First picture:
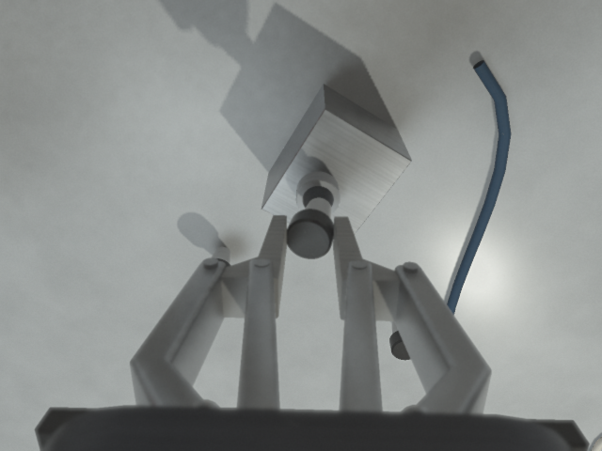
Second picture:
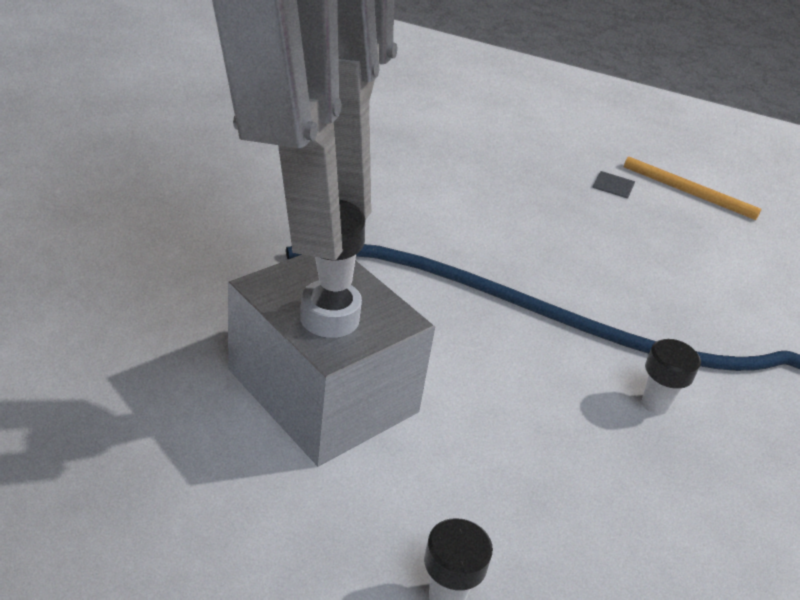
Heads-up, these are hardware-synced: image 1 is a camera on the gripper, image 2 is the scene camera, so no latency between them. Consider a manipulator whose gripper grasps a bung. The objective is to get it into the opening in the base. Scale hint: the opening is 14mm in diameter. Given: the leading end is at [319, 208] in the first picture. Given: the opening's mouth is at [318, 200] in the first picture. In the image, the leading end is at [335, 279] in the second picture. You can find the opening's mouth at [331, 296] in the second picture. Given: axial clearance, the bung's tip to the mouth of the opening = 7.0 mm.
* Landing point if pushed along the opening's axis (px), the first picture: [319, 201]
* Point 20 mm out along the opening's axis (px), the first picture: [318, 222]
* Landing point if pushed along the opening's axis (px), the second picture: [334, 296]
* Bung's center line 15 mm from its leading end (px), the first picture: [313, 225]

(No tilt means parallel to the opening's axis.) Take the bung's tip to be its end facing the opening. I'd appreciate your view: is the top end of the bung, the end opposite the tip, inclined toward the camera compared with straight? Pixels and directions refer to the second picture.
Yes

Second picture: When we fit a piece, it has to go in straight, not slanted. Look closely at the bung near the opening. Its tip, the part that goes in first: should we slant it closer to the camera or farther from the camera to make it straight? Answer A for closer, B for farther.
A
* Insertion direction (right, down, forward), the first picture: [0.02, -0.51, 0.86]
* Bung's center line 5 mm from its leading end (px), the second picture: [335, 268]
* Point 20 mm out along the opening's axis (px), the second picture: [336, 246]
